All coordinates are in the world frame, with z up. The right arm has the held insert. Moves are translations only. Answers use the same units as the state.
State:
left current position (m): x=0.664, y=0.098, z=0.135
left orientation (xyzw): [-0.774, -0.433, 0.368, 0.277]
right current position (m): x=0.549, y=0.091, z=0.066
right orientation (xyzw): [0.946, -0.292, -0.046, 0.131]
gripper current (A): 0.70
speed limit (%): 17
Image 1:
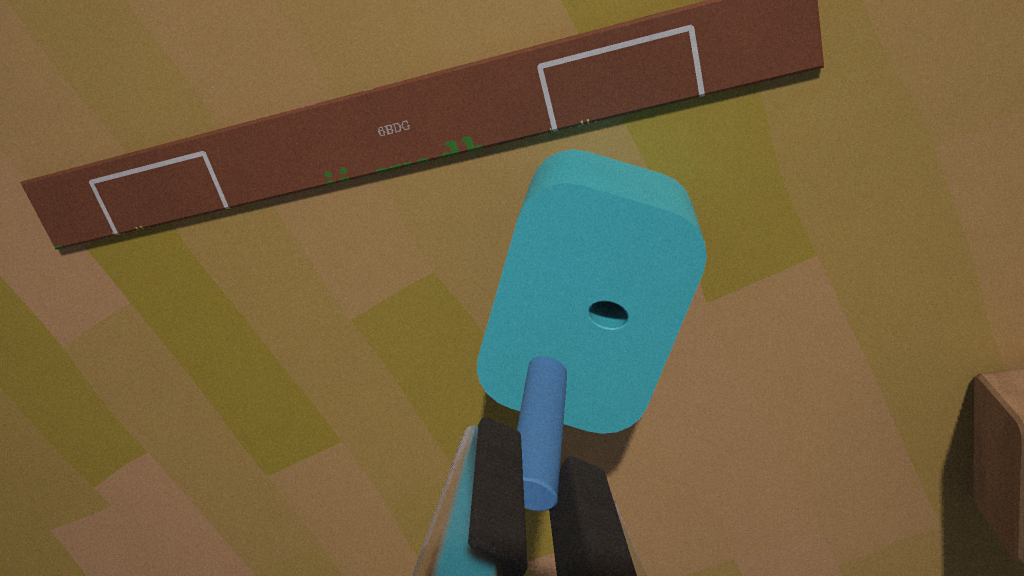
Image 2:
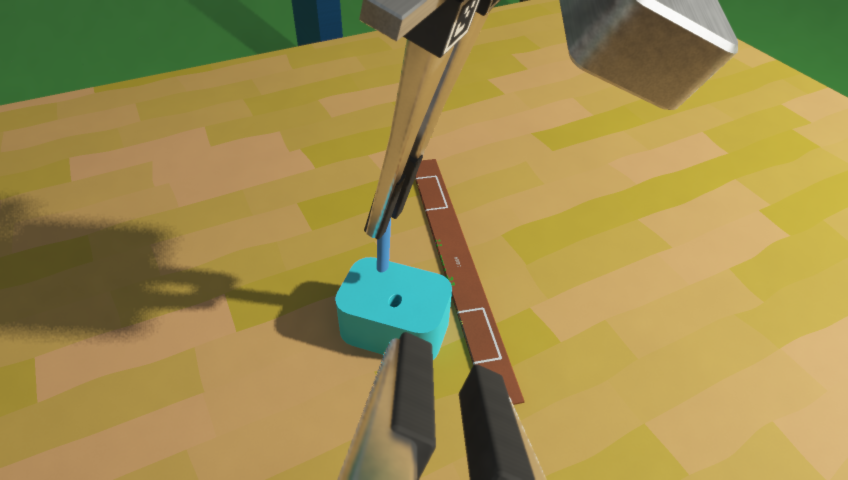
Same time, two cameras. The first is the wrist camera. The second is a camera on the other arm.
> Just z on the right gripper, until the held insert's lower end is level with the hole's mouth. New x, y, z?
x=0.549, y=0.091, z=0.055

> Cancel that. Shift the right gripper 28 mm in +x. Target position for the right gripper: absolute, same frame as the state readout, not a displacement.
x=0.577, y=0.091, z=0.066
